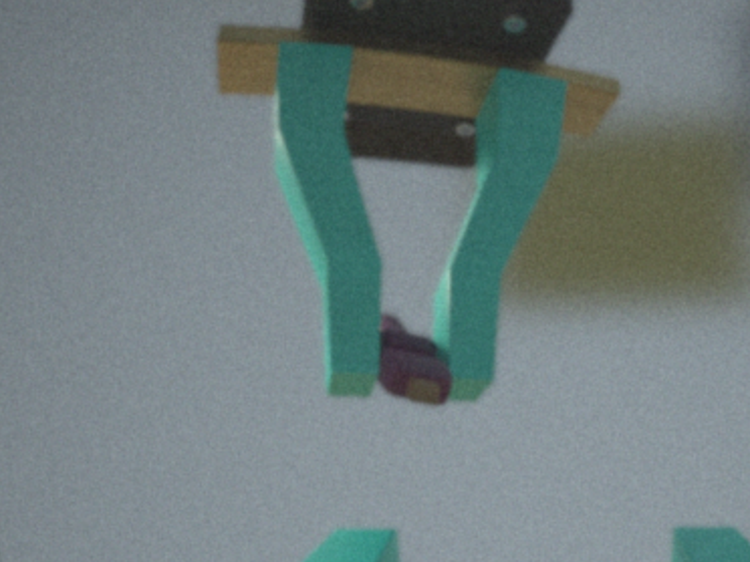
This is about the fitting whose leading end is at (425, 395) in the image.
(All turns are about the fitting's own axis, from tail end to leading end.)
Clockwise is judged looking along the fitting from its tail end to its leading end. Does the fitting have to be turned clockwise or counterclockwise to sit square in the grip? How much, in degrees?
Clockwise, 8.5 degrees
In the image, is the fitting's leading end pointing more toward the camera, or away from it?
Toward
